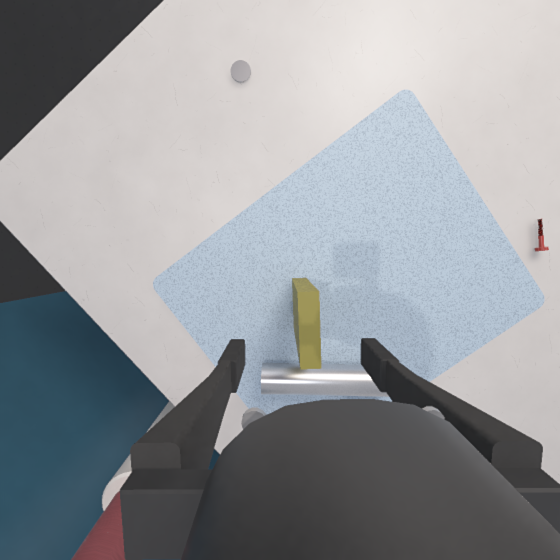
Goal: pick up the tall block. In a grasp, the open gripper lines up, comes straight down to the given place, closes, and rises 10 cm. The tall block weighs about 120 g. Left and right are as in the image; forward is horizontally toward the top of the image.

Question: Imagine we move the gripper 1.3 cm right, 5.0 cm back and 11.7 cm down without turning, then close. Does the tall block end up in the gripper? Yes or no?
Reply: No
